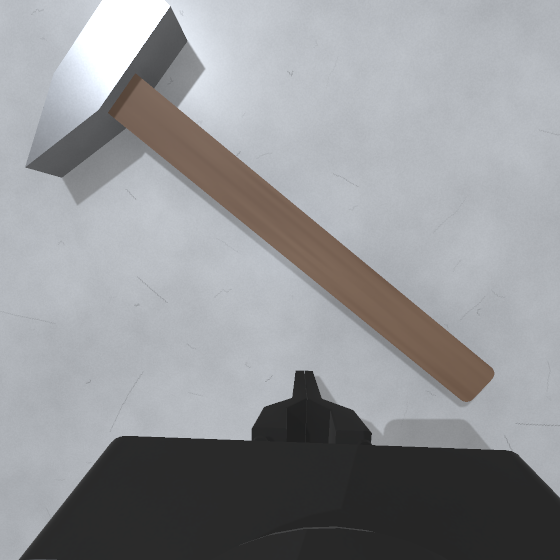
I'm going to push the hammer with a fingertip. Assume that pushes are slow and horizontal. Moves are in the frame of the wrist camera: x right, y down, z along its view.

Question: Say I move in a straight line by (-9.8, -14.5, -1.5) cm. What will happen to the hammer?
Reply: It slides, and turns clockwise by about 15° (seen from above).

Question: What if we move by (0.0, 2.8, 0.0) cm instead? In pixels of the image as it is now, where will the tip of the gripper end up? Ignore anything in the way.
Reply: (303, 449)

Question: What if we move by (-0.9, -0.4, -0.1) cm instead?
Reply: (284, 385)

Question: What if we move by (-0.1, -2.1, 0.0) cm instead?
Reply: (301, 351)

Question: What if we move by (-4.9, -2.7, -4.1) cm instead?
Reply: (178, 359)

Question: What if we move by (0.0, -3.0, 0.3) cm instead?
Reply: (302, 331)

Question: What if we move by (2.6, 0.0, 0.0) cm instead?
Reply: (354, 392)
